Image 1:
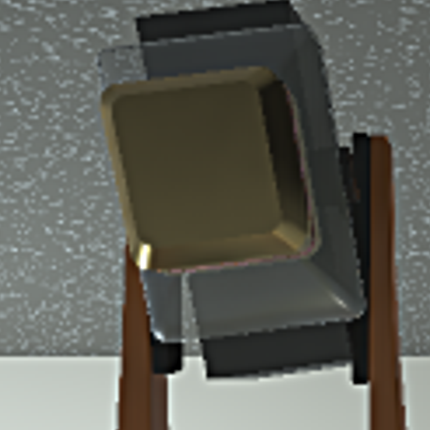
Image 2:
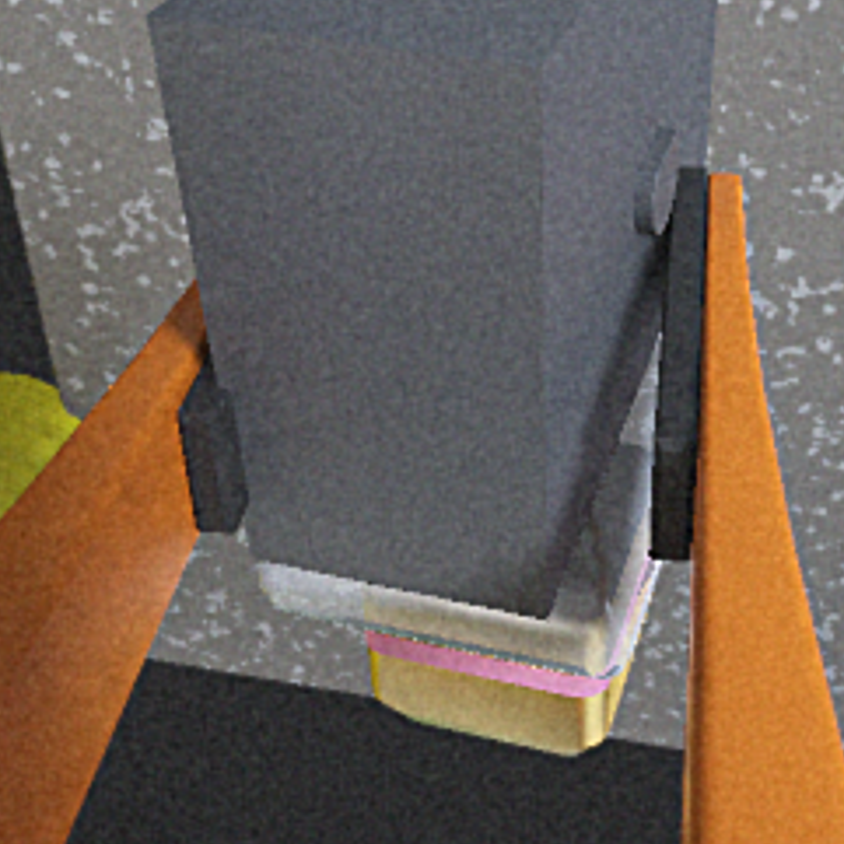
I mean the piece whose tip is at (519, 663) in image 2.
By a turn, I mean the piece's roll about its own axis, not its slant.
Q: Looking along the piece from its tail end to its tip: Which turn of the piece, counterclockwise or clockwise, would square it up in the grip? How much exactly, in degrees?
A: Counterclockwise, 10.6 degrees

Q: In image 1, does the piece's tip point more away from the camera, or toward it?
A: Toward

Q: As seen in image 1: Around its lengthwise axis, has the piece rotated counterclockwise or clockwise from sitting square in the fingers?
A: Counterclockwise

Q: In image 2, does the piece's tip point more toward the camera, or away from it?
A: Away
